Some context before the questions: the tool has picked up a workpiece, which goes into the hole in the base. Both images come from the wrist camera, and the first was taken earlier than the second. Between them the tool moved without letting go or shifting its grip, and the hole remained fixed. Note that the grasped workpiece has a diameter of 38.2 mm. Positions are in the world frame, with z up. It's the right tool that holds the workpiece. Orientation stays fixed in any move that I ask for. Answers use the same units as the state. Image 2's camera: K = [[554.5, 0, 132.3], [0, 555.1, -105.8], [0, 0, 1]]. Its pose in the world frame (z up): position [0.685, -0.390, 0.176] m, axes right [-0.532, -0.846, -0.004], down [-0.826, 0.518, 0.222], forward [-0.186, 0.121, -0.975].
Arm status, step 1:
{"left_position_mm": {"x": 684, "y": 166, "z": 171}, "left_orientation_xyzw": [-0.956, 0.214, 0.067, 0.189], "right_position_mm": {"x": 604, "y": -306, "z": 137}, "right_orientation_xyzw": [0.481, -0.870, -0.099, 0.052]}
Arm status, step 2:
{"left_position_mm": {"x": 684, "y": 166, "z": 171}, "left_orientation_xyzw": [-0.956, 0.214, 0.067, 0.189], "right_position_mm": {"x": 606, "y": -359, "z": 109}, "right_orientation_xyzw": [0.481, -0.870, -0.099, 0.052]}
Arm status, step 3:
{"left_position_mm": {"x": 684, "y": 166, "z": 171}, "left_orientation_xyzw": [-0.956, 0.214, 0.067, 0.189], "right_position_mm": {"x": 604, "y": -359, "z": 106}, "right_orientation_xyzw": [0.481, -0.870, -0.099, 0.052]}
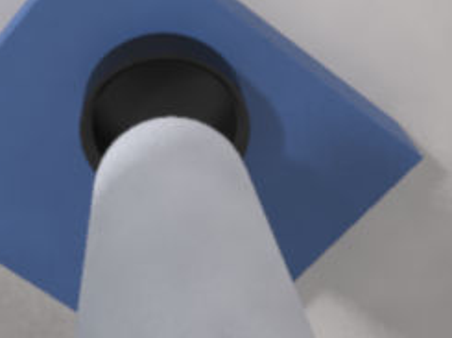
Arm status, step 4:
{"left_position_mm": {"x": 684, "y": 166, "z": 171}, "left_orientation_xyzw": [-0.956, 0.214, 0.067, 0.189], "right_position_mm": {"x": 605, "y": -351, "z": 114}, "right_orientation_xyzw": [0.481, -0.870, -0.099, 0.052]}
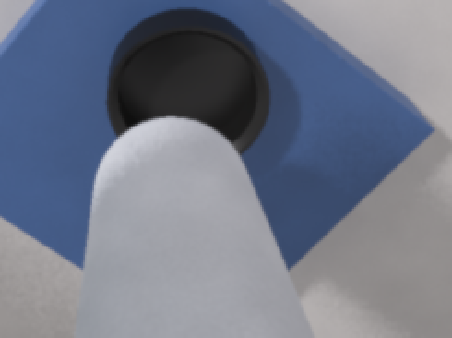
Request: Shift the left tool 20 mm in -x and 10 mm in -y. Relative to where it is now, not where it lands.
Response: {"x": -20, "y": -10, "z": 0}
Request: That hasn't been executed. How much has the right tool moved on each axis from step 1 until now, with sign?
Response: {"x": 1, "y": -45, "z": -23}
